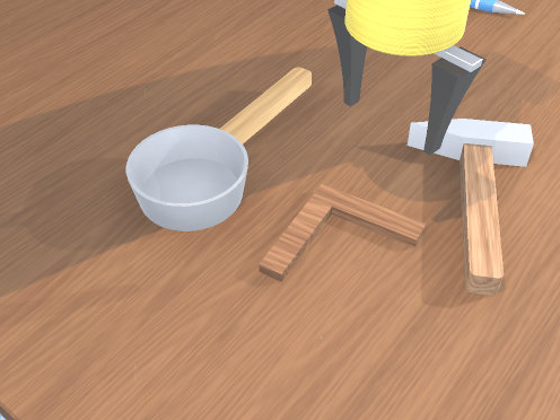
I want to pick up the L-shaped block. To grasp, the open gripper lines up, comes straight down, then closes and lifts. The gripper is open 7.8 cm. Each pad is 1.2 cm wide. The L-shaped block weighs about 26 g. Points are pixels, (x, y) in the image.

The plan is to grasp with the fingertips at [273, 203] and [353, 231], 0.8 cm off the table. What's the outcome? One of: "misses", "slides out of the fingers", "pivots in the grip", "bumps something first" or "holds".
holds
